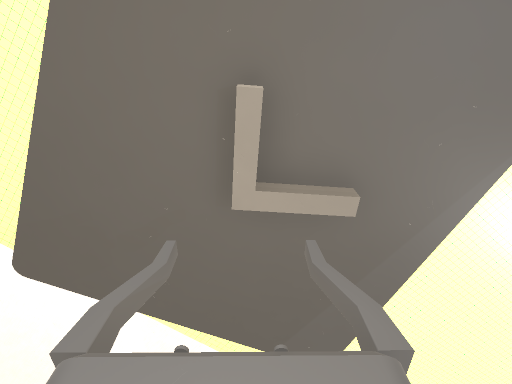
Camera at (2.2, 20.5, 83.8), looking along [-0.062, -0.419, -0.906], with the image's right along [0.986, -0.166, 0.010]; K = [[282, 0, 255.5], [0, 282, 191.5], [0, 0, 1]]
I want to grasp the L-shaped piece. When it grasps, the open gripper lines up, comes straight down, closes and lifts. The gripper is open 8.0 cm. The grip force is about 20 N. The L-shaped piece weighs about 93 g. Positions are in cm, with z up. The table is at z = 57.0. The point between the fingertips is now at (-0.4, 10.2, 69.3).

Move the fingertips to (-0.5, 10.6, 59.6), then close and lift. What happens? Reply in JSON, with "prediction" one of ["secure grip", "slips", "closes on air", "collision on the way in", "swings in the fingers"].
{"prediction": "closes on air"}
